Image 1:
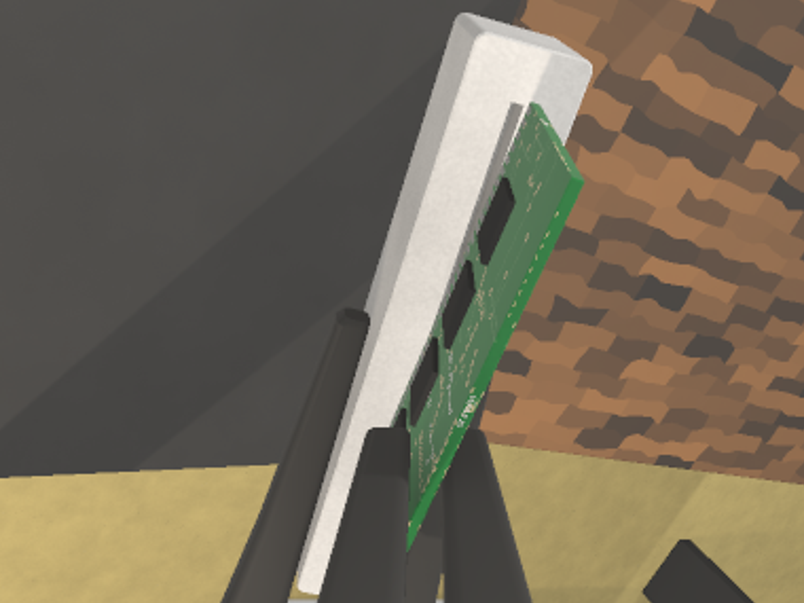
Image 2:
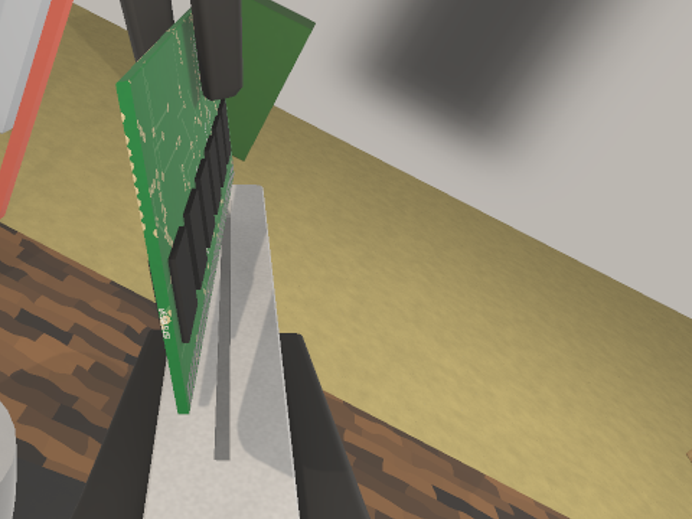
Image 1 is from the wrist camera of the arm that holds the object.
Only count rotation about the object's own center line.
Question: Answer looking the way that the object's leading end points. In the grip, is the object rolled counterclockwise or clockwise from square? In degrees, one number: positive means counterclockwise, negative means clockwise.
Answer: -21

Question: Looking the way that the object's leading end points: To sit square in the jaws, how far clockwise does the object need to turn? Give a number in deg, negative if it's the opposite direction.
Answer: -21

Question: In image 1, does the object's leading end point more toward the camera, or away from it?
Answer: away

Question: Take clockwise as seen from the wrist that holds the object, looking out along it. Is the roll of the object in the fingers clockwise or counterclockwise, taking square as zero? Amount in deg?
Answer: clockwise, 21°
